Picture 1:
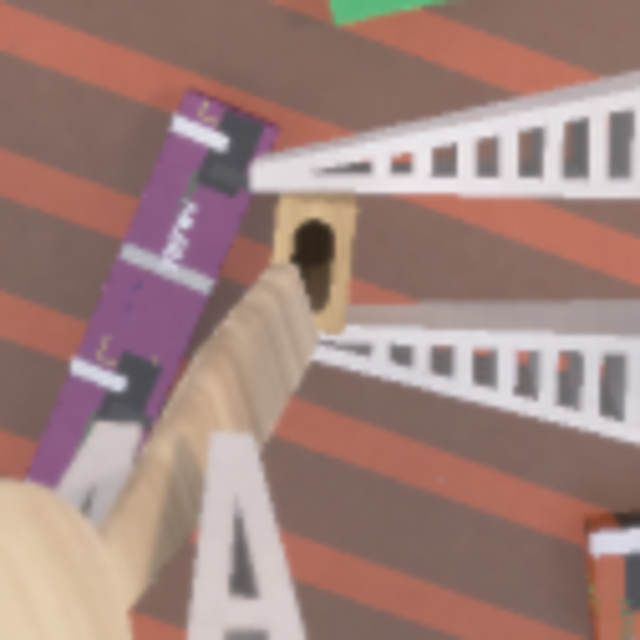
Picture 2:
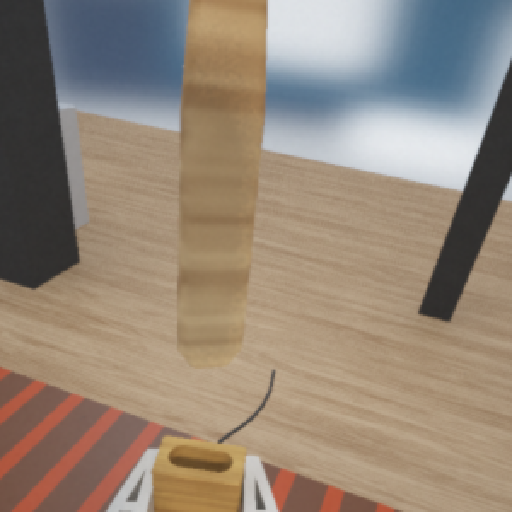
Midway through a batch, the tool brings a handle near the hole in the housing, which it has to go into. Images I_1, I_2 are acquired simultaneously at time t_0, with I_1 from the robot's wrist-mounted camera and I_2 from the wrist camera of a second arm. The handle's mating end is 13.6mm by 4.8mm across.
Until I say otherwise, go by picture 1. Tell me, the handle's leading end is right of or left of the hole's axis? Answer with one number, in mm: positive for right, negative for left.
-1.6
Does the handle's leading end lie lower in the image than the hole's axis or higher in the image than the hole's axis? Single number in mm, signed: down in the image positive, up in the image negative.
-1.1
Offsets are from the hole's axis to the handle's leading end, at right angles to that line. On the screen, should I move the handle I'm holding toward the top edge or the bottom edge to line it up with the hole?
bottom
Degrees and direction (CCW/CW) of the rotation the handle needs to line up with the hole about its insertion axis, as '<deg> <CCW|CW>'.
23 CW
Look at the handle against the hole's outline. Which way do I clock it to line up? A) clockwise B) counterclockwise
A
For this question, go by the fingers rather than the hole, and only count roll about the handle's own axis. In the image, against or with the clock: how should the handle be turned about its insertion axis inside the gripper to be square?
with the clock
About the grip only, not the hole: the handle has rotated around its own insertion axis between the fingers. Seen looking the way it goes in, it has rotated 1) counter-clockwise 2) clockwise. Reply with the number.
1
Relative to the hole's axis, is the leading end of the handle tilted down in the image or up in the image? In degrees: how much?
0 degrees
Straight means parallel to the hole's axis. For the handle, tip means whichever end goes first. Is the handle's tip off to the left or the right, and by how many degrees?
The right, 8°
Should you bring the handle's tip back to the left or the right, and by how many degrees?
The left, 8°
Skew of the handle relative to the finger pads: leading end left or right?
Right
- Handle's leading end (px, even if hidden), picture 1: (297, 302)
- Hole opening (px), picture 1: (311, 267)
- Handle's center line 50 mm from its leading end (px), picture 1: (221, 413)
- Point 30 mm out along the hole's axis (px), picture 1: (308, 314)
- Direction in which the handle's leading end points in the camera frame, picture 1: [0.14, -0.14, 0.98]
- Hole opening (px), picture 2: (200, 458)
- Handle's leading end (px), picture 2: (209, 364)
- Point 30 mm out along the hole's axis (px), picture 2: (203, 358)
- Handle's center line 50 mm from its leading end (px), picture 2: (225, 78)
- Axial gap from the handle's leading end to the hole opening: 27.5 mm
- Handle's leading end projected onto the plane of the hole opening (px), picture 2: (205, 454)
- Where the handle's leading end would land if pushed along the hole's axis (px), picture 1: (301, 260)
